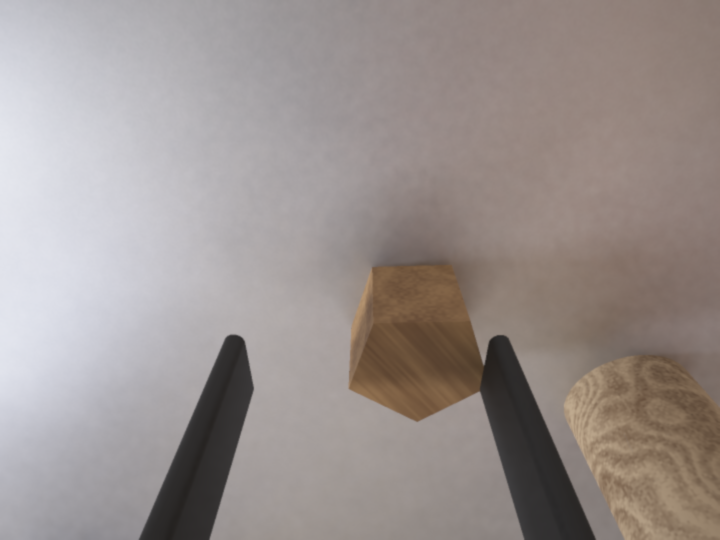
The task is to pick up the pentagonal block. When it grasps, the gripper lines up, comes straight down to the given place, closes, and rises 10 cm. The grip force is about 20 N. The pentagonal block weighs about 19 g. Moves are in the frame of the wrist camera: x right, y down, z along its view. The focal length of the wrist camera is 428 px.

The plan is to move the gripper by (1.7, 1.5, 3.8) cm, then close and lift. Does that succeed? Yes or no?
No

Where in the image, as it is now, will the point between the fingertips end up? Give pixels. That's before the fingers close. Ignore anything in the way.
(410, 383)

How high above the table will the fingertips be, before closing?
0.5 cm

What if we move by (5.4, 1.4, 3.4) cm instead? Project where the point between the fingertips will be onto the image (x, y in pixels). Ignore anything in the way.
(516, 384)

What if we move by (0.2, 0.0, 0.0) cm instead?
(374, 365)
